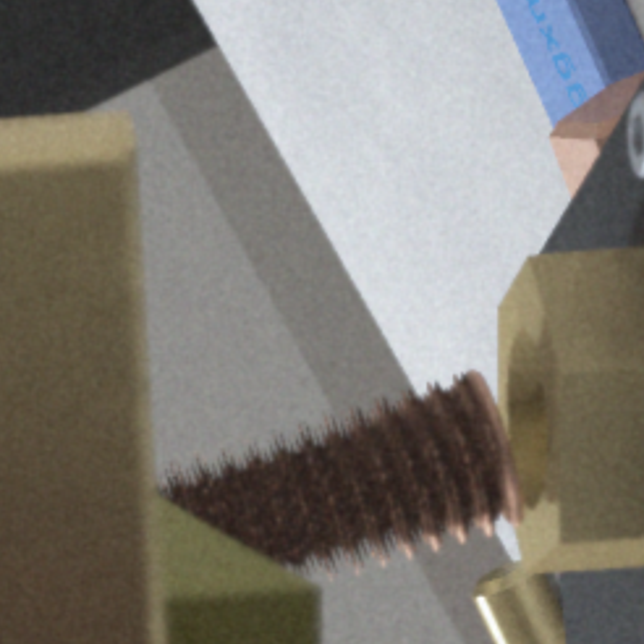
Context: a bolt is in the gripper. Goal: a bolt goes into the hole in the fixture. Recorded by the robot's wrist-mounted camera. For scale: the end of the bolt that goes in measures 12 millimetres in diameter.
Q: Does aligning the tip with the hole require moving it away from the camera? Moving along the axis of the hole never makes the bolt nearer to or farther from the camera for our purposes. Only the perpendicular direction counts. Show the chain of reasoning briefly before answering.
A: Tip at [500, 445], hole at [526, 419]
Gap along the axis ≈ 3.0 mm
Pushed straight in, it lands at [542, 442]
Its miss has a component of 14.9 px towards the camera
Scale that way ≈ 3.04 px/mm
Offset = 14.9 / 3.04 = 4.9 mm
Answer: Yes
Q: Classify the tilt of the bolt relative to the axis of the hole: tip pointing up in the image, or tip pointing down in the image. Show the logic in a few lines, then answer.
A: Tip at [500, 445]
10 mm back along its center line: [362, 486]
If it were straight, that would be at [358, 455]
The difference has a component of 31.8 px down in the image
At about 14.08 px/mm, that's 31.8 / 14.08 = 2.3 mm
Its tail end leans asin(2.3 / 10) = 13° that way, so its tip points up in the image
Answer: Up
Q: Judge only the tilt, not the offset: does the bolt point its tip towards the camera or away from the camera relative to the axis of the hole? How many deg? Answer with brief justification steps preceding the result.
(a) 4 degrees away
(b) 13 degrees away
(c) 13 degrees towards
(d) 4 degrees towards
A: If it were straight, the bolt would be seen about 79° from end-on
It's seen about 83° from end-on
Its tail end leans 83 - 79 = 4° away from the camera, so its tip points towards the camera
Answer: d
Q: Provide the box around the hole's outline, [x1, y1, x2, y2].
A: [507, 327, 547, 510]
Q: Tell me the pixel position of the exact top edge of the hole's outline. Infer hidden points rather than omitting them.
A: [521, 327]
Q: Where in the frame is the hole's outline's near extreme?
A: [546, 417]
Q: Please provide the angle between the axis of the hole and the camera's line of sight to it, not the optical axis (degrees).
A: 78
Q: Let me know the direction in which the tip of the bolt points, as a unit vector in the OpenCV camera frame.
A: [0.95, -0.29, -0.12]
